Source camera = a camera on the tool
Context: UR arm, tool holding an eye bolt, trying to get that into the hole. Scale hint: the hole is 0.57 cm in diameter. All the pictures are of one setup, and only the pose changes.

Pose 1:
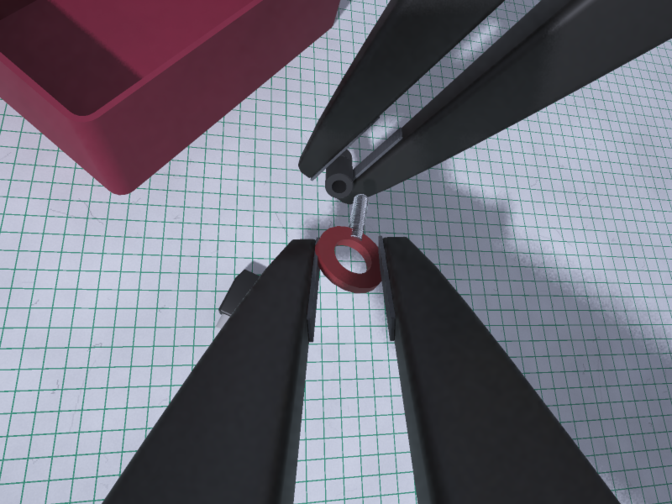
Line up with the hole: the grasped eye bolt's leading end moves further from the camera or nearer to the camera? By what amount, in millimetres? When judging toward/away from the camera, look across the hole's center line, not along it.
6.1 mm further
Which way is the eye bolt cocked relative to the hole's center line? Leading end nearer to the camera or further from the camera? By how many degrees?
7° nearer
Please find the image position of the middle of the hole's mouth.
(339, 186)
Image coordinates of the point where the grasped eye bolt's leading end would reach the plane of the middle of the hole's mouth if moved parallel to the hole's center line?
(359, 171)

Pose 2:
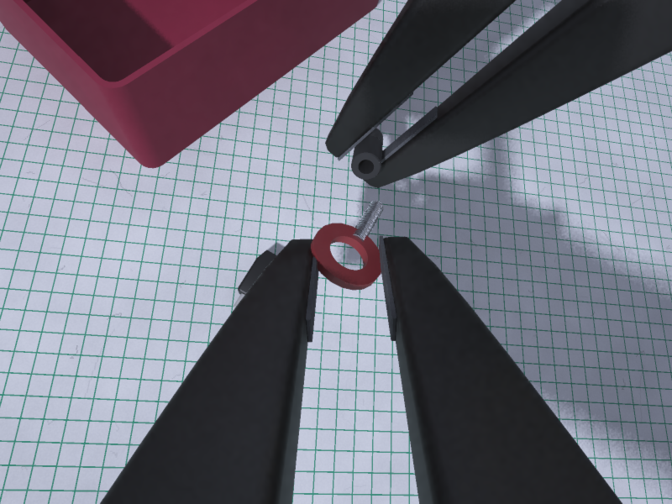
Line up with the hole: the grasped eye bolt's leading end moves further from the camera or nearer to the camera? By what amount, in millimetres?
5.2 mm nearer
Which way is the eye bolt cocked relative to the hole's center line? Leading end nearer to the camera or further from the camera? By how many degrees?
1° nearer
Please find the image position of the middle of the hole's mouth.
(366, 166)
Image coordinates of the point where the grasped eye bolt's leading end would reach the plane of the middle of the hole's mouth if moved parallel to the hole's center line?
(378, 181)

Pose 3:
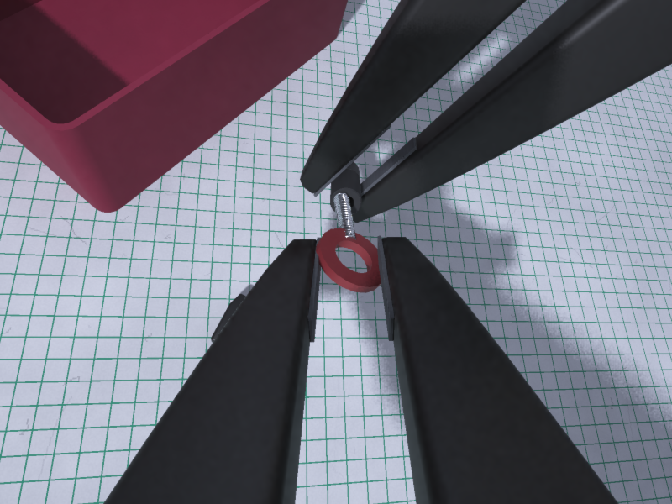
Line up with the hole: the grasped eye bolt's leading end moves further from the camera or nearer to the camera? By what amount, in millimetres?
2.5 mm further
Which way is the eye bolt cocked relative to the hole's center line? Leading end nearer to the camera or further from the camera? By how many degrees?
12° nearer
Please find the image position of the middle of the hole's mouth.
(345, 202)
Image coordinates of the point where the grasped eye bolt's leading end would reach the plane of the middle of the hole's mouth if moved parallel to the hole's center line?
(341, 196)

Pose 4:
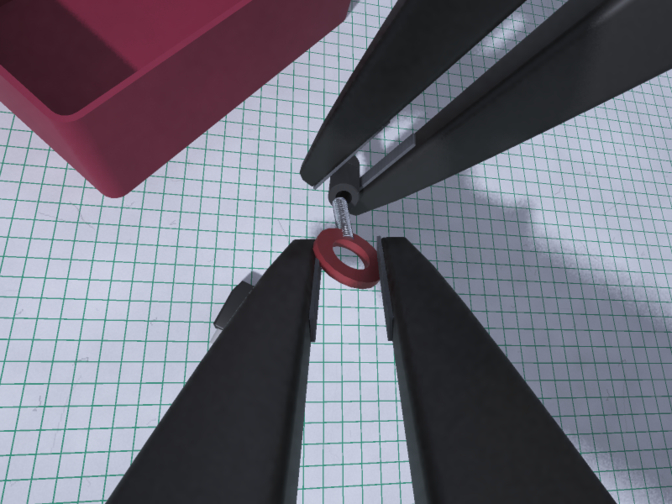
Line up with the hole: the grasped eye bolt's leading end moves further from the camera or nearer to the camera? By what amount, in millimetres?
0.2 mm nearer
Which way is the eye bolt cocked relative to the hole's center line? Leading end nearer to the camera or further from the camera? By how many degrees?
2° nearer
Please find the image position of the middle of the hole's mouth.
(343, 197)
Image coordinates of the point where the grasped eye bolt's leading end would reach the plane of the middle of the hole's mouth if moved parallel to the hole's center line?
(339, 198)

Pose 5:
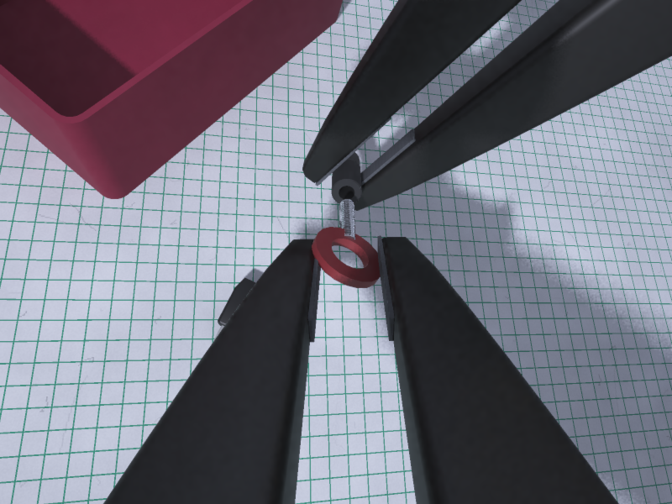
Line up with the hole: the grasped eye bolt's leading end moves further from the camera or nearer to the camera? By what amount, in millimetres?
0.0 mm
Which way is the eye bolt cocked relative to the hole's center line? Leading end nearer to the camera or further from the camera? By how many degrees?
0°
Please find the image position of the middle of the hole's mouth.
(346, 192)
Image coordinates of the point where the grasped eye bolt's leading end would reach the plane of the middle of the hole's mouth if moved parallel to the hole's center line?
(346, 192)

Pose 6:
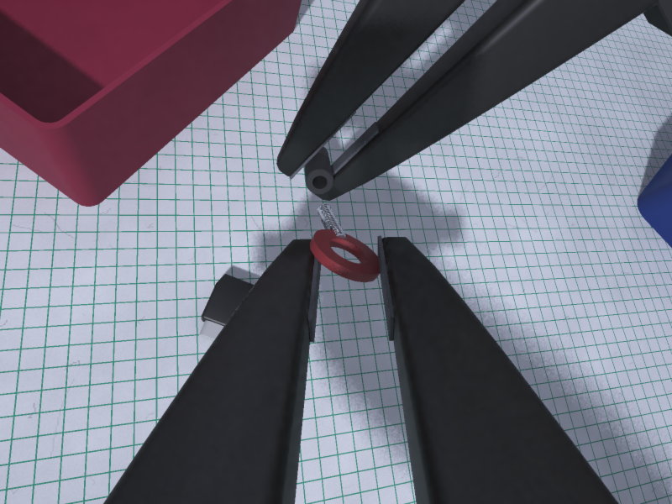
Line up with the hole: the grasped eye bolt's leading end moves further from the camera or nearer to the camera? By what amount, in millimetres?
1.5 mm further
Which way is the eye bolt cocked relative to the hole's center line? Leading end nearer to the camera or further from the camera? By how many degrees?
1° further
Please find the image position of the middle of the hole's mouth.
(319, 182)
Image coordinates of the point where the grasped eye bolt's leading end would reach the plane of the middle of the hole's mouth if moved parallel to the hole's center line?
(319, 178)

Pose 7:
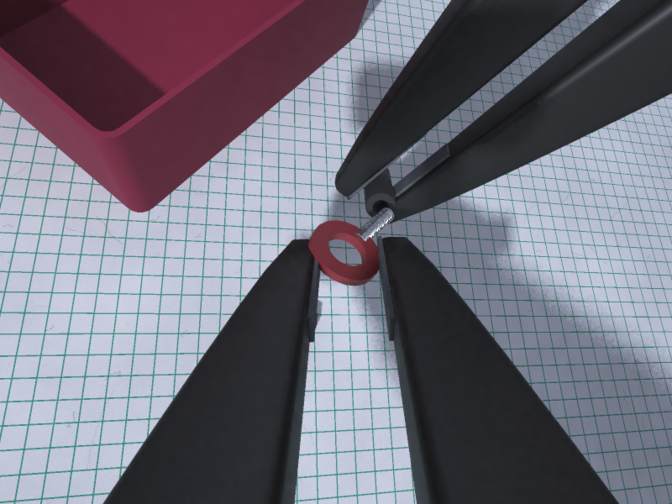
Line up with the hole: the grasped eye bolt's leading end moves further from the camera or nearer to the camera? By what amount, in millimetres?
1.7 mm further
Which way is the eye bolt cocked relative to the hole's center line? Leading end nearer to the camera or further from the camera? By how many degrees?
11° further
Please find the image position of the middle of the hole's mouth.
(380, 207)
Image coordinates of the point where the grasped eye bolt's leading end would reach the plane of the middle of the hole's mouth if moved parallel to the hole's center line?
(385, 202)

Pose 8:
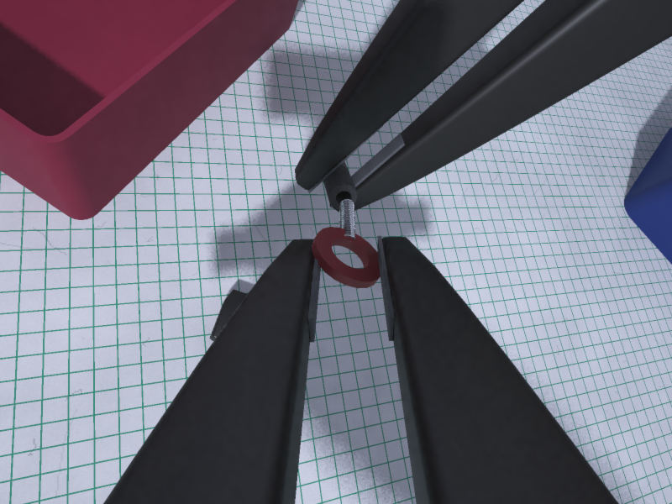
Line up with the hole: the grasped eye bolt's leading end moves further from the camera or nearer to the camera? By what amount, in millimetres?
4.4 mm further
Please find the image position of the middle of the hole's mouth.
(343, 197)
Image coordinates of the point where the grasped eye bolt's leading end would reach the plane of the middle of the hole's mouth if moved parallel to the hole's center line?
(340, 187)
